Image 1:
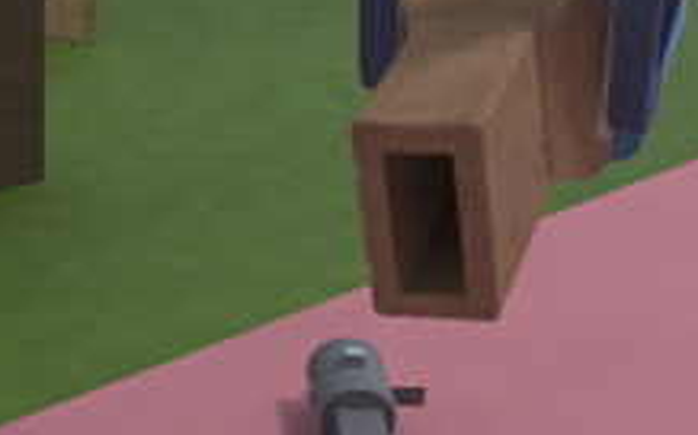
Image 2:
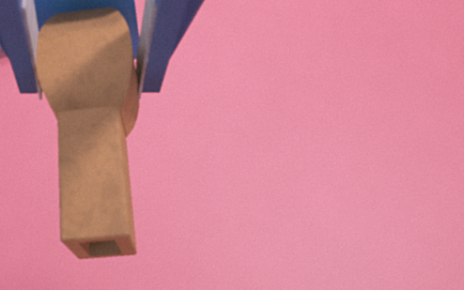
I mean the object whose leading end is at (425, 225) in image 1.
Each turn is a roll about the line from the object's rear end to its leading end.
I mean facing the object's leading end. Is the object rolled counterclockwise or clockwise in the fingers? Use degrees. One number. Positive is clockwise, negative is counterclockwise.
-8

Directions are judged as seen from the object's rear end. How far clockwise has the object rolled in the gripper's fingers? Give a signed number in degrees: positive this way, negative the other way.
8

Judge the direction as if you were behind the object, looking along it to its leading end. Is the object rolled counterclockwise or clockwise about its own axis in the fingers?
clockwise

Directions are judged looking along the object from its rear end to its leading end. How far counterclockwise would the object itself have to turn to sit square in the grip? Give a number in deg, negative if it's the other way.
8
